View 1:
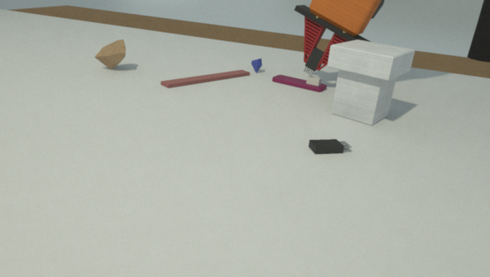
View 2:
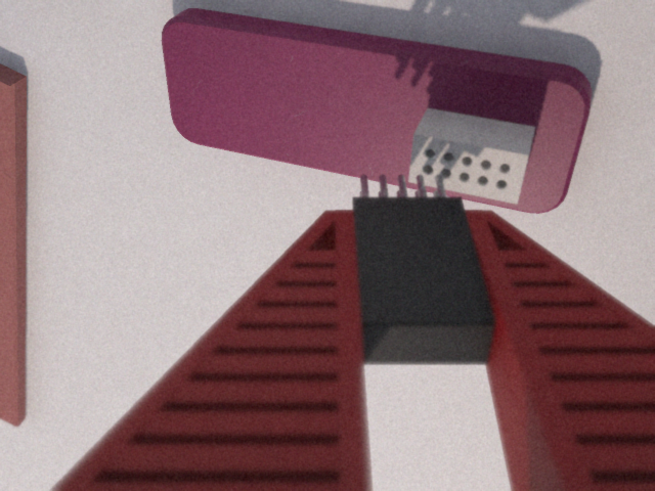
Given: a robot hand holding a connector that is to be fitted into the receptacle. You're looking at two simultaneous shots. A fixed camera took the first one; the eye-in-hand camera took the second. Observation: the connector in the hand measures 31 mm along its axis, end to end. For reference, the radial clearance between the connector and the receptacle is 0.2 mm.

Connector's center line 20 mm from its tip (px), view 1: (315, 58)

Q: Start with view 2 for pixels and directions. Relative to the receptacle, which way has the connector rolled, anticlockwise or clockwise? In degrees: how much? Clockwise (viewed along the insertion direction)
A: 1 deg anticlockwise

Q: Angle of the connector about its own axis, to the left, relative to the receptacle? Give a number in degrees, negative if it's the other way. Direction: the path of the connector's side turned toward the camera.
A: 1

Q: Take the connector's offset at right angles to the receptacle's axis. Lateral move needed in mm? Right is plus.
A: 7.2 mm
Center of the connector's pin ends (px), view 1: (307, 73)
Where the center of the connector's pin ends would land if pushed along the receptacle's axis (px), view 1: (307, 76)
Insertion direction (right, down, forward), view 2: [0.33, -0.58, 0.75]
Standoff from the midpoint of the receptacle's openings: 3.5 mm
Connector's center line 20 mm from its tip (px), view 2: (415, 278)
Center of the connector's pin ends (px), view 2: (400, 185)
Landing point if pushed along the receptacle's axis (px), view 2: (406, 173)

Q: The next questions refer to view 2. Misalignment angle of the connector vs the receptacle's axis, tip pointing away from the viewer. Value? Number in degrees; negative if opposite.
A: 6

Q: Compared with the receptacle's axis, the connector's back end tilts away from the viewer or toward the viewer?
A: Toward
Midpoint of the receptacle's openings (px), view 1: (314, 77)

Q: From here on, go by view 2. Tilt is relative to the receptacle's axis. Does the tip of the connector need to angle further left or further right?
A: Further right

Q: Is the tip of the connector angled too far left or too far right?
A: Too far left
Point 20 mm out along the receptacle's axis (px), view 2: (433, 255)
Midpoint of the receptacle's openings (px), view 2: (465, 169)

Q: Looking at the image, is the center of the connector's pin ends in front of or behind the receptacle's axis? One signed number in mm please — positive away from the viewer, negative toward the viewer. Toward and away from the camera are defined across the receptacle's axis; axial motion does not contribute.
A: 4.3

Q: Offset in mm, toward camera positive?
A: -4.3 mm
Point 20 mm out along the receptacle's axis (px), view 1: (316, 60)

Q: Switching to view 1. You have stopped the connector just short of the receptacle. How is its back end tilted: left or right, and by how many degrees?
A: Right, 19°

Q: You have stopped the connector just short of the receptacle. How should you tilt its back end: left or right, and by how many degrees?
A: Left, 19°
